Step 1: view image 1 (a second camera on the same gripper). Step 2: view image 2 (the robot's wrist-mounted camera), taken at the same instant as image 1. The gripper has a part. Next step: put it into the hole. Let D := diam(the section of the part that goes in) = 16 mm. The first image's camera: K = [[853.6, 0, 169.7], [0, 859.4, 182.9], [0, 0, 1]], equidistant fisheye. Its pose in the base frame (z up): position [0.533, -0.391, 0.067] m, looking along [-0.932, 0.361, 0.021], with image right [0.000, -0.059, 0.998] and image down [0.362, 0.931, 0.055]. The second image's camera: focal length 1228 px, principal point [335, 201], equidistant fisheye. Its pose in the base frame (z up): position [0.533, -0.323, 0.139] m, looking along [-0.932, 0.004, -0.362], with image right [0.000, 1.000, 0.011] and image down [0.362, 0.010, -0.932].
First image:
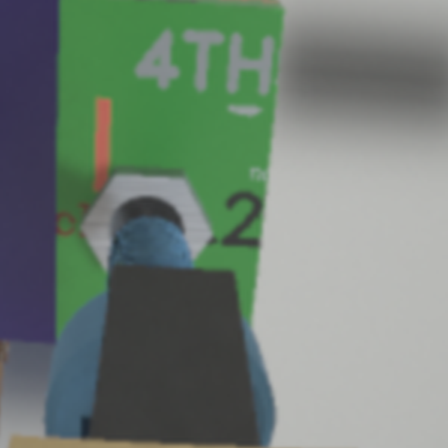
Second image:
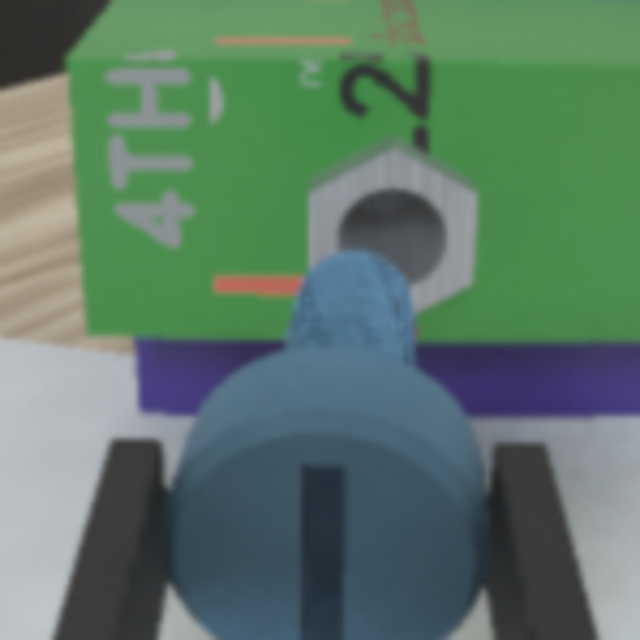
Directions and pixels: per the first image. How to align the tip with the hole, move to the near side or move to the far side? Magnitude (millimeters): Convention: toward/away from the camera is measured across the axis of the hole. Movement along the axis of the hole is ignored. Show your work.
The first image: tip at [149, 254], hole at [146, 231]
The second image: tip at [354, 303], hole at [392, 239]
Let g be the gap along the axis, d the offset away from the first image's camera, and s the offset to the right in the first image
s ≈ 0.8 mm
In the first image it looks 4.4 mm out along the axis: 0.41 g + 0.91 d = 4.4
In the second image it looks -5.9 mm across the axis (right is positive): 0.99 d + 0.13 s = -5.9
Solving: g = 24.2 mm, d = -6.1 mm
So: Far side, 6.1 mm
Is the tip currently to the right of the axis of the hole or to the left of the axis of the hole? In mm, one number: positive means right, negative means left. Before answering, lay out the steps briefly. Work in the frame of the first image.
Tip at [149, 254], hole at [146, 231]
Gap along the axis ≈ 23.9 mm
Pushed straight in, it lands at [151, 205]
Its miss has a component of 3.6 px right
Scale that way ≈ 4.57 px/mm
Offset = 3.6 / 4.57 = 0.8 mm
So: 0.8
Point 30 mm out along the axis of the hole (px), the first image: [142, 297]
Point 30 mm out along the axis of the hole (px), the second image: [402, 330]
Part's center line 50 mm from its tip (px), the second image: [329, 507]
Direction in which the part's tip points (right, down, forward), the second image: [0.06, -0.32, 0.95]
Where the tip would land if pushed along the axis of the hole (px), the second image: [352, 234]
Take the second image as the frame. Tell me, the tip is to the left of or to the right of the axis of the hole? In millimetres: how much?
Left, 5.9 mm
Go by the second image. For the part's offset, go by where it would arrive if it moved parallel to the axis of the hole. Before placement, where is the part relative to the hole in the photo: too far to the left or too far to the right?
It's too far to the left.
